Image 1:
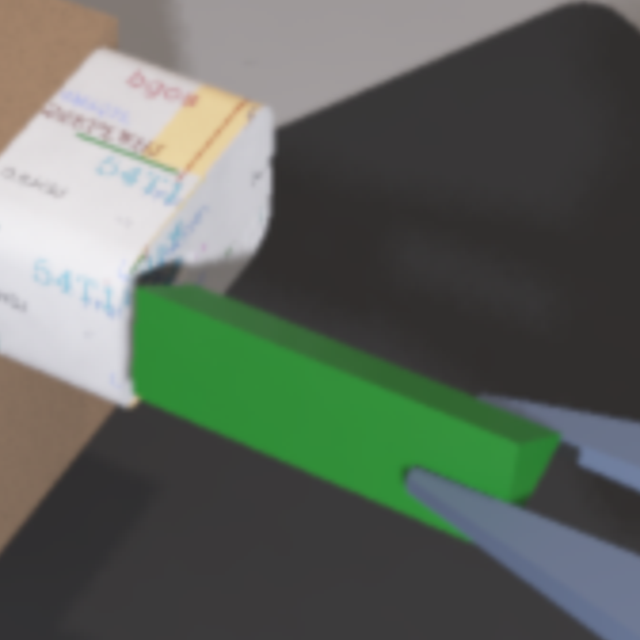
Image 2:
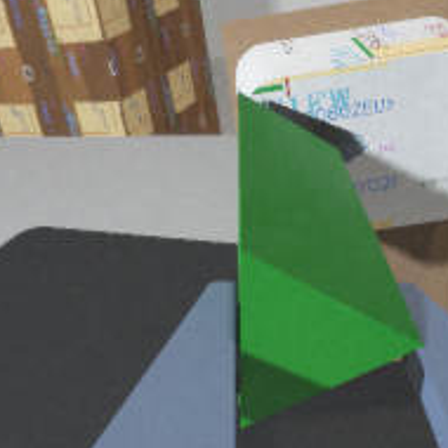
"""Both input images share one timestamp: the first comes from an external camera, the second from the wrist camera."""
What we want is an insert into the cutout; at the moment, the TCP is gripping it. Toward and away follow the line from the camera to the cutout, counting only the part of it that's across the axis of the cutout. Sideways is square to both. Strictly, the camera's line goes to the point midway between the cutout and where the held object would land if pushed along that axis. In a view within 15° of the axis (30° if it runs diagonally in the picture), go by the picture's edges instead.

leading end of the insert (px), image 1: (154, 322)
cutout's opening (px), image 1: (156, 299)
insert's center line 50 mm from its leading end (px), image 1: (336, 398)
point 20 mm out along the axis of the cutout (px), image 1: (228, 328)
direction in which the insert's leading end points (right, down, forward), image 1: [-0.82, -0.38, 0.43]
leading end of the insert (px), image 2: (271, 149)
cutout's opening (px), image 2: (310, 153)
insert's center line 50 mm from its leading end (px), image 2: (282, 219)
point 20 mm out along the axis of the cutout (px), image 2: (321, 179)
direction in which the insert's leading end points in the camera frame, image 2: [0.00, -0.48, 0.88]
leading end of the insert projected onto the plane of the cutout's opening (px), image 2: (269, 142)
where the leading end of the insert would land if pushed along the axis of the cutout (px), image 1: (133, 313)
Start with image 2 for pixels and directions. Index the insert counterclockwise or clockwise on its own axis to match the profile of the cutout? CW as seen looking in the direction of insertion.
counterclockwise
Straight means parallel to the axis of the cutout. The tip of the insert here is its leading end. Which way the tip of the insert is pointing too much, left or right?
It points too much to the right.
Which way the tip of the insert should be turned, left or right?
It should be turned to the left.
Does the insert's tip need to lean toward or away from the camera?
It needs to lean toward the camera.
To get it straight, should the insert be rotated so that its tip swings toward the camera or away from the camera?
Toward the camera
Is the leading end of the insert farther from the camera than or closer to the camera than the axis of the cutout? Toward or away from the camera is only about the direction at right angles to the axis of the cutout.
closer
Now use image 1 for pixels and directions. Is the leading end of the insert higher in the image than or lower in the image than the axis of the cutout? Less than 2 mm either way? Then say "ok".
lower
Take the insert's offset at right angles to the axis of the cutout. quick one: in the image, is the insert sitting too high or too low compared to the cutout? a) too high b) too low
b
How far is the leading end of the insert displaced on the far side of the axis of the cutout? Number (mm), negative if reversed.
-11
